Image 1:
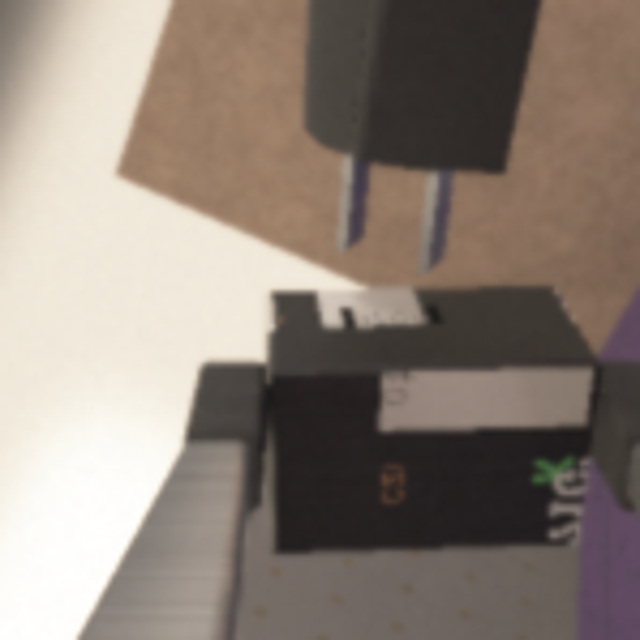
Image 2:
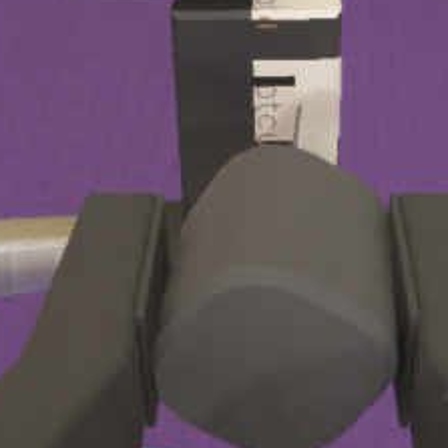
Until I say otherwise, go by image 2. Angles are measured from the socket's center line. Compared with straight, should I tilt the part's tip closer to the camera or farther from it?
Farther from the camera.
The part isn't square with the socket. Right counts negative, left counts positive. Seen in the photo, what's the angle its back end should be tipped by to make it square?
-5°
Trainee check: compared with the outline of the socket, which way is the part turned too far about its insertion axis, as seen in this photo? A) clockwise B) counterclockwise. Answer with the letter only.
A
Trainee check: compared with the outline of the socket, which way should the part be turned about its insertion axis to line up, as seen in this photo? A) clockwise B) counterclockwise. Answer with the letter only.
B
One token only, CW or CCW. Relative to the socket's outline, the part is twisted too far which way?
CW
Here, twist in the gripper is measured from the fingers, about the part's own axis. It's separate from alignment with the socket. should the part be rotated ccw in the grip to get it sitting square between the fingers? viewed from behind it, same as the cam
yes
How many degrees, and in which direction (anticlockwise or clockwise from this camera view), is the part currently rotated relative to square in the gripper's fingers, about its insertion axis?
31°, clockwise
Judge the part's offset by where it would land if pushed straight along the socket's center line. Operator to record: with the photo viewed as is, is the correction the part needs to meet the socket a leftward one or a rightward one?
Leftward
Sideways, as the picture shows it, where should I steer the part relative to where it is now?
Further left
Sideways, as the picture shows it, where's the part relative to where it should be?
Too far right
